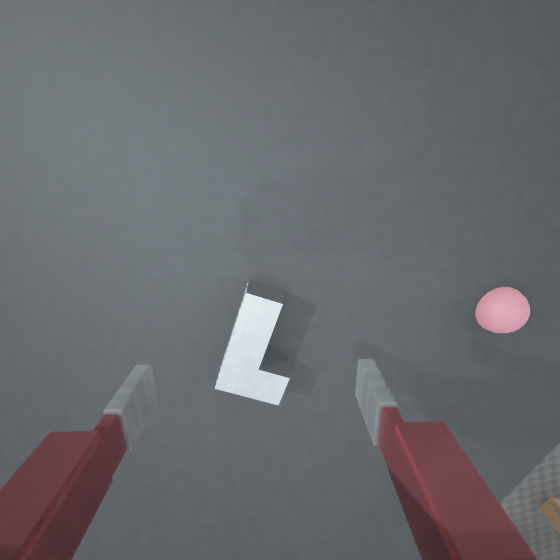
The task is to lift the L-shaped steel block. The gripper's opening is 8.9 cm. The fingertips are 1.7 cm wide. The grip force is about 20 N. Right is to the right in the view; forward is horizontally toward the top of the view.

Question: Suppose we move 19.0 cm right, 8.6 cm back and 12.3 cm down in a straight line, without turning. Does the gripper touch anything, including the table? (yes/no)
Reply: no
